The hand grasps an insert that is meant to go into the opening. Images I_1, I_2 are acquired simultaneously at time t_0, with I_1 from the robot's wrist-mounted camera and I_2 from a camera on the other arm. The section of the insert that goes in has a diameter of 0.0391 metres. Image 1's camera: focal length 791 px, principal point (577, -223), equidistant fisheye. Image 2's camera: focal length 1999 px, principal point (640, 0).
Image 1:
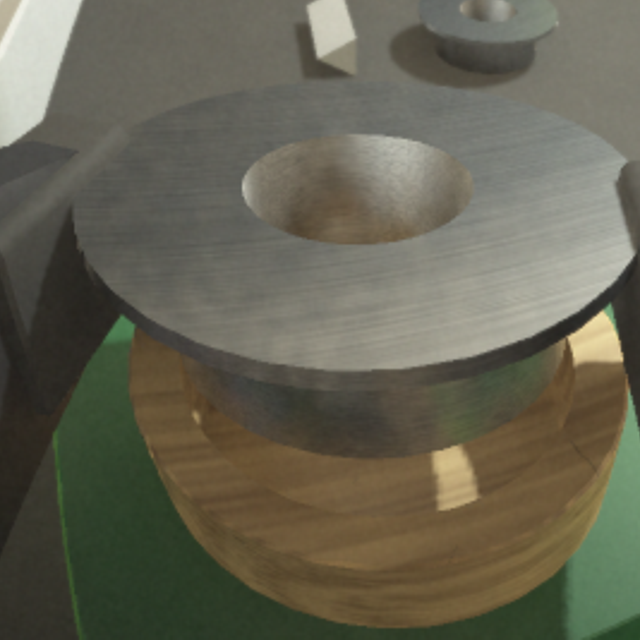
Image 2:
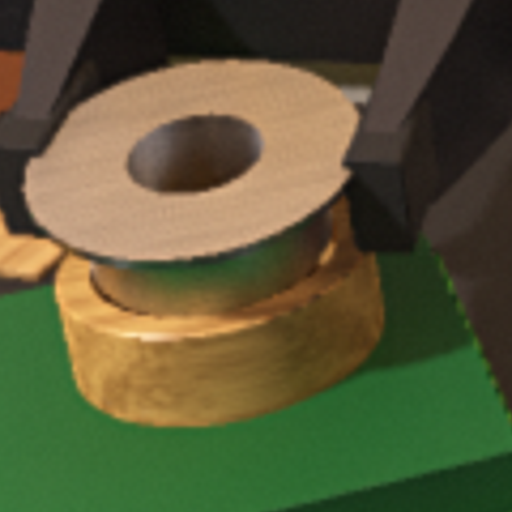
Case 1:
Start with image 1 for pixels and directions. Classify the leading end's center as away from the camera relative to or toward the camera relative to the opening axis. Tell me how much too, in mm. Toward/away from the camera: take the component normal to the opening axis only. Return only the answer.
away, 2 mm
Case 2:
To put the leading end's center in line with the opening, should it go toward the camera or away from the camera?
toward
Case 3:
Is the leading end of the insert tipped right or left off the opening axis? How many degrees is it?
right, 2 degrees
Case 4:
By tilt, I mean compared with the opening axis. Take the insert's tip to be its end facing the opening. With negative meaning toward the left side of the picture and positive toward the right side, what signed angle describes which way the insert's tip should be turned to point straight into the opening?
-2°
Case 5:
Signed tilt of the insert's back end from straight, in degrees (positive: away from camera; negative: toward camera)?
+10°
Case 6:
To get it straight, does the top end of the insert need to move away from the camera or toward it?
Toward
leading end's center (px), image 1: (369, 322)
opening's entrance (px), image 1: (376, 353)
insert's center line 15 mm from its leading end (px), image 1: (359, 201)
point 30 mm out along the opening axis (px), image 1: (366, 124)
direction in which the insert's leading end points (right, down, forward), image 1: [-0.03, 1.00, -0.01]
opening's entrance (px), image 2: (215, 252)
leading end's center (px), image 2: (212, 238)
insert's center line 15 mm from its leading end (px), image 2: (197, 163)
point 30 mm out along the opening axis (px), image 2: (184, 86)
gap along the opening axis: 3 mm
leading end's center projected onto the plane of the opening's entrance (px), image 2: (216, 256)
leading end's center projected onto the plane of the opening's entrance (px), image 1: (371, 342)
